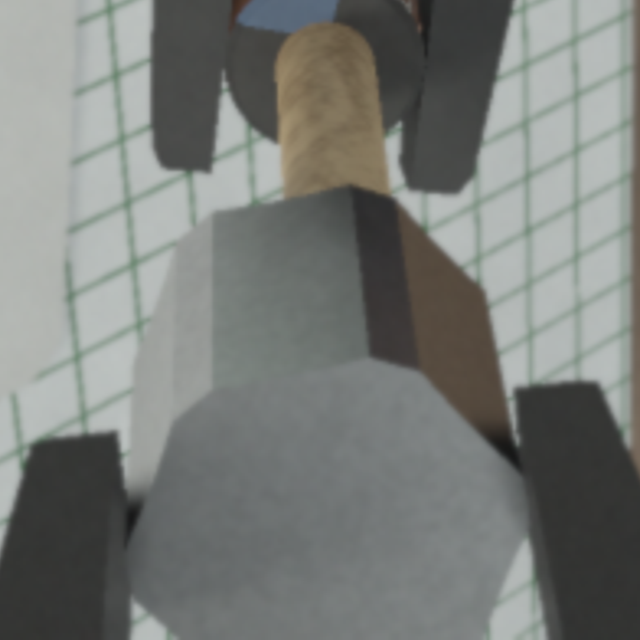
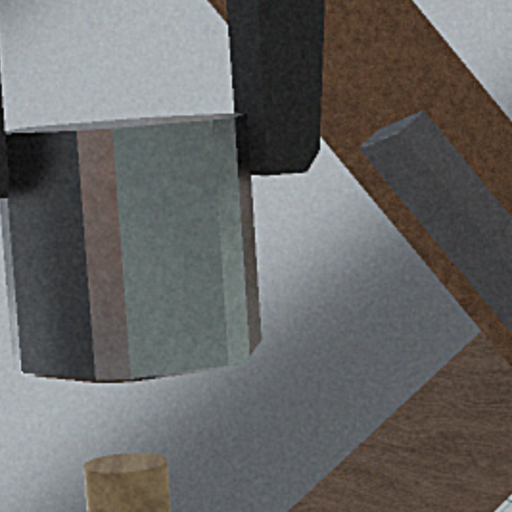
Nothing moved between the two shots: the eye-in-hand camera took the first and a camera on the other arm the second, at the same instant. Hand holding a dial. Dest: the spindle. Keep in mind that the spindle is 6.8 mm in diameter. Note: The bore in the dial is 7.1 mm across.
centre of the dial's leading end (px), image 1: (313, 344)
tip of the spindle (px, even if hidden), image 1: (341, 249)
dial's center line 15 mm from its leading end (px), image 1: (324, 494)
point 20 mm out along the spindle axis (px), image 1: (359, 440)
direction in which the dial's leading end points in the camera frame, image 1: [-0.05, -0.27, 0.96]
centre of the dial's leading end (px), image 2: (139, 357)
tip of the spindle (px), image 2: (125, 462)
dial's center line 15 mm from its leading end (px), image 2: (126, 172)
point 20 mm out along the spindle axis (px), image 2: (106, 215)
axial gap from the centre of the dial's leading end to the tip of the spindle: 8 mm
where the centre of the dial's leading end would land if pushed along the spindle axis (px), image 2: (147, 456)
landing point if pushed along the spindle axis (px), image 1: (308, 270)
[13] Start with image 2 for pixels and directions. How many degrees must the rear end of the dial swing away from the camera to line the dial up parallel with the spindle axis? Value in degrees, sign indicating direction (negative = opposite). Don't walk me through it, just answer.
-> 1.3
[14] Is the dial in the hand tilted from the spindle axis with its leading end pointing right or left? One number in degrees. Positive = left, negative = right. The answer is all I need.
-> 0.1
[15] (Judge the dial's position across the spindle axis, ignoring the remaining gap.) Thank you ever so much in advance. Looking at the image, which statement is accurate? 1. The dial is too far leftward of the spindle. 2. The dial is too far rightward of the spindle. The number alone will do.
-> 2
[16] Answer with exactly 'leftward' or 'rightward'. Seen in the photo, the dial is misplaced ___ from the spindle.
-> rightward
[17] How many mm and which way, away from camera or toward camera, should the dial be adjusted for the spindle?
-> 2 mm toward the camera.
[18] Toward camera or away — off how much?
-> 2 mm away from the camera.
